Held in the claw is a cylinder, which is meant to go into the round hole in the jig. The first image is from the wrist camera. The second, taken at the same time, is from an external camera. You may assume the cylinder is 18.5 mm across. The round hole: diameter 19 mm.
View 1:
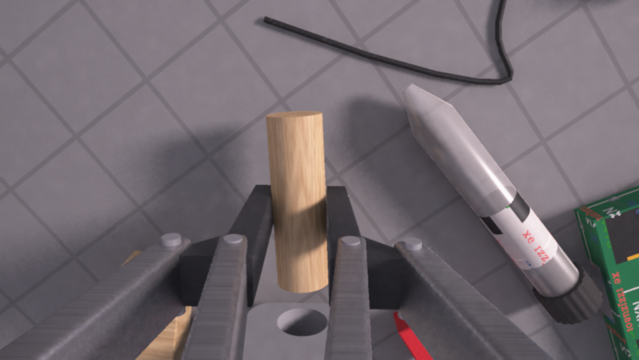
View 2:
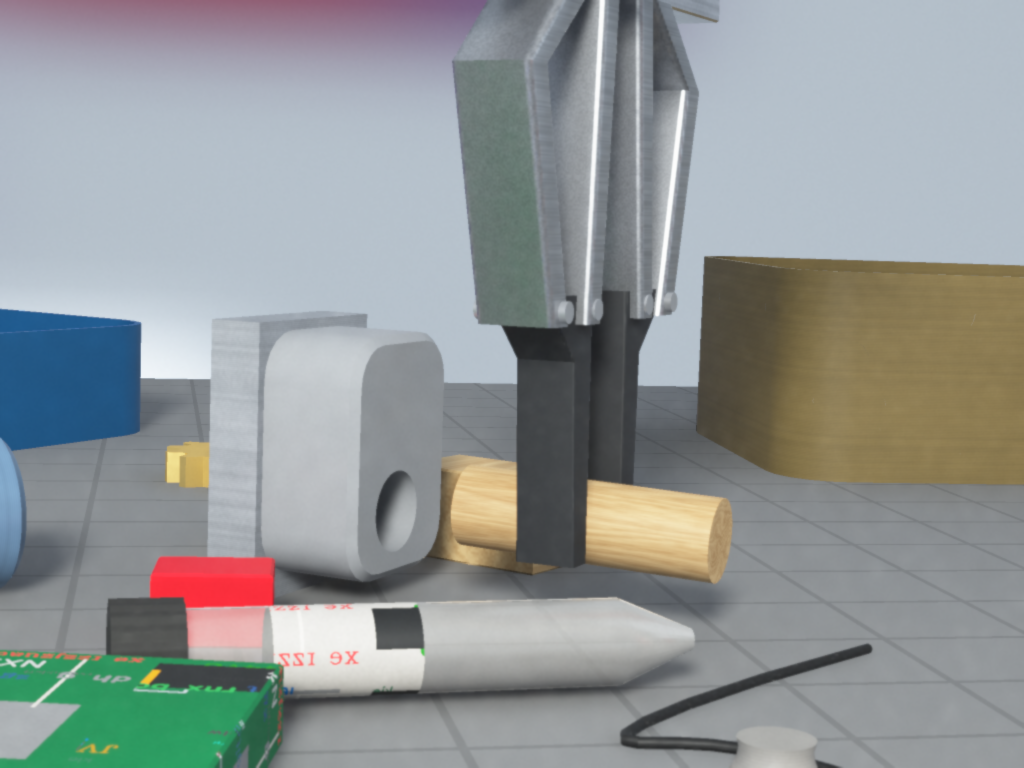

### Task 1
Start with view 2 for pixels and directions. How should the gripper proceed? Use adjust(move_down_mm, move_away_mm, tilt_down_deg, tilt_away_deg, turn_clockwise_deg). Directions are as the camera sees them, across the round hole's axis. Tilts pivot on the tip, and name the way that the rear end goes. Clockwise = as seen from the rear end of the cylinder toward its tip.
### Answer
adjust(3.4, 1.1, -1, -4, 0)
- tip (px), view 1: (303, 280)
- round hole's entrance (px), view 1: (302, 321)
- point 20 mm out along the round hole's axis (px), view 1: (302, 272)
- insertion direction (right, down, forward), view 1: [-0.02, 0.96, 0.27]
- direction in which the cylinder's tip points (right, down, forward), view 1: [0.05, 0.97, 0.24]
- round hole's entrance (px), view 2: (396, 511)
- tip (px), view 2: (468, 504)
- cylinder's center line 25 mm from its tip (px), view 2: (570, 519)
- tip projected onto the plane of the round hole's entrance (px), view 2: (396, 496)
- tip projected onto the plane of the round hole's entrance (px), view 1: (303, 327)
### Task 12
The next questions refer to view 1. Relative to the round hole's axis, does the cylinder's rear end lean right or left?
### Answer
left
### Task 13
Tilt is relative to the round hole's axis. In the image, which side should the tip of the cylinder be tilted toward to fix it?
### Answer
Left
